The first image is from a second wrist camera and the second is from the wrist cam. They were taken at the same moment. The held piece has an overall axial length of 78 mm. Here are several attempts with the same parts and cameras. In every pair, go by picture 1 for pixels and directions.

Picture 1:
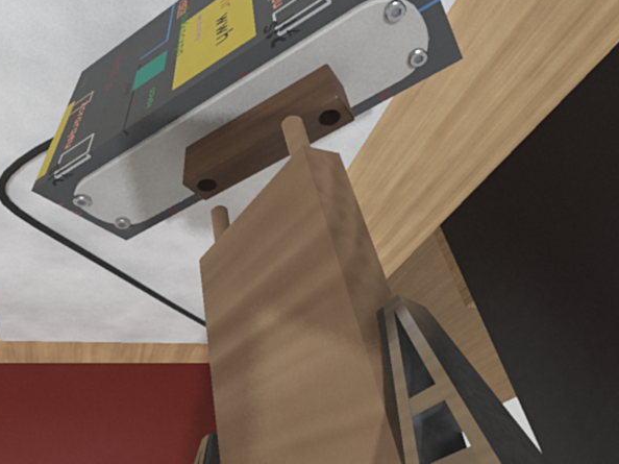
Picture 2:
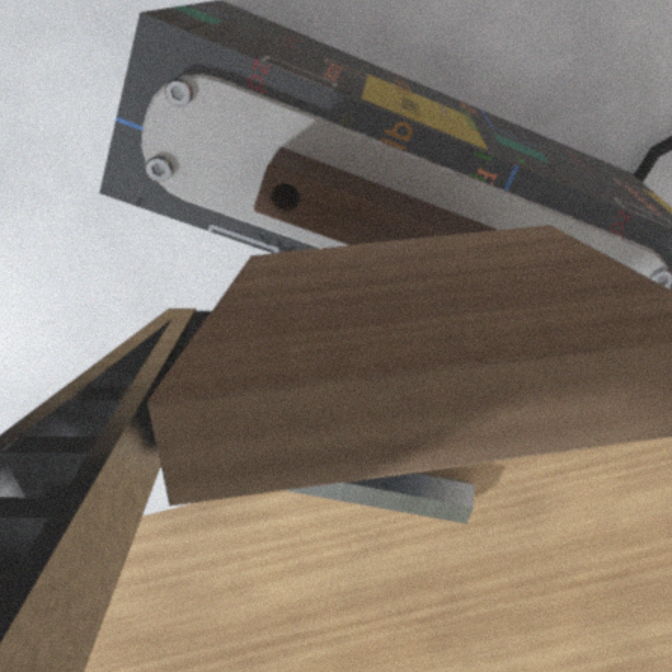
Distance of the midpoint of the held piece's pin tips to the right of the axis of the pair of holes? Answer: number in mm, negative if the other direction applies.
-4.3
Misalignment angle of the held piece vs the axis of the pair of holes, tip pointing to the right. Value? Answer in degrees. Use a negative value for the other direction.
-6
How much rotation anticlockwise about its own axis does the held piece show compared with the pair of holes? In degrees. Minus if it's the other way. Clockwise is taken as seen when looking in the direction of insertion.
26
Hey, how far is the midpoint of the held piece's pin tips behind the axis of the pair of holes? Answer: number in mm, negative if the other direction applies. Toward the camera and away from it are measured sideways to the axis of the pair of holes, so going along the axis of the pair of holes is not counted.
1.3

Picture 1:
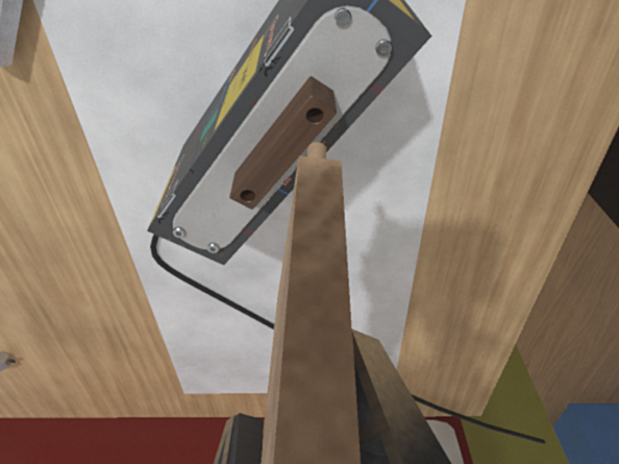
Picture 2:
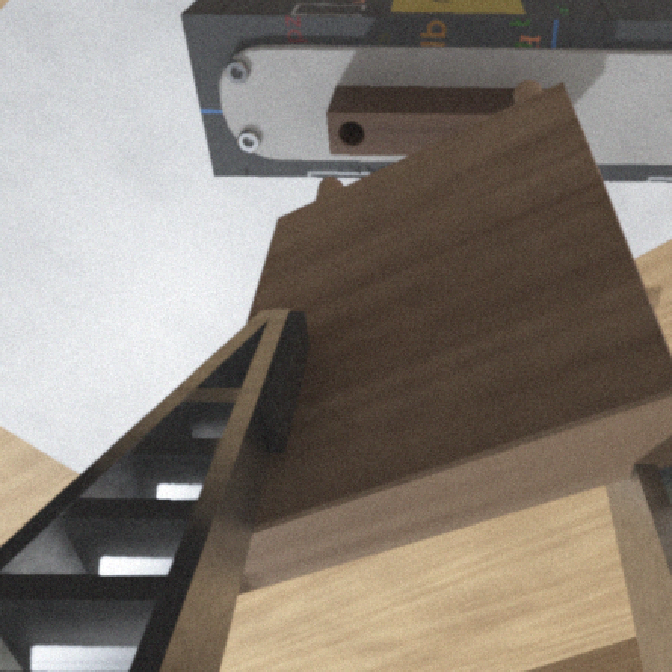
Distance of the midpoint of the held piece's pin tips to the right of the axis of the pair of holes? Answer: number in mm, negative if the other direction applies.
9.4
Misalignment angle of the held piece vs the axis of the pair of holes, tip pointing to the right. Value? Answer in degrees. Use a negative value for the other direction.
2
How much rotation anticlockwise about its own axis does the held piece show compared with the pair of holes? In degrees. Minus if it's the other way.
28
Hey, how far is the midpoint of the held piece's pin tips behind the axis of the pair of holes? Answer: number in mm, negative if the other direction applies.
1.2
